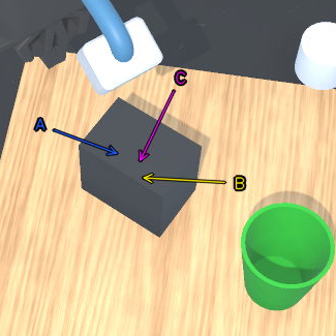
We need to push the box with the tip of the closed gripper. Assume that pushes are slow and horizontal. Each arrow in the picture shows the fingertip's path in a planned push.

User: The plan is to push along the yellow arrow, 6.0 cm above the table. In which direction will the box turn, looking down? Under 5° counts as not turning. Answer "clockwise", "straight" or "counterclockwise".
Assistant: clockwise
